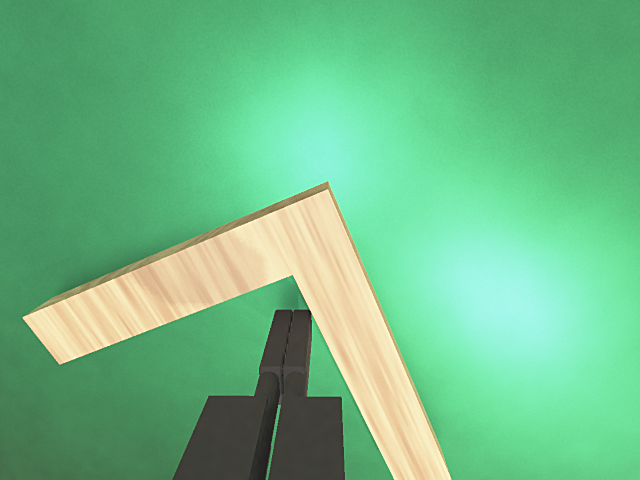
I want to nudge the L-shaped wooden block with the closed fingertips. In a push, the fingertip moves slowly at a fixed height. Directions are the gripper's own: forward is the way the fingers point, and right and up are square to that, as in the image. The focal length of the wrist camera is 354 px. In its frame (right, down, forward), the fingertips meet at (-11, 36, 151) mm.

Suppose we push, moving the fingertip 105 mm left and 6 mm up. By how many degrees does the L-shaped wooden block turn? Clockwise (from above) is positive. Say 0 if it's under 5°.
12

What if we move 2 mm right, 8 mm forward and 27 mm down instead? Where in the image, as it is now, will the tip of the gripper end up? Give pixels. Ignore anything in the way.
(302, 363)
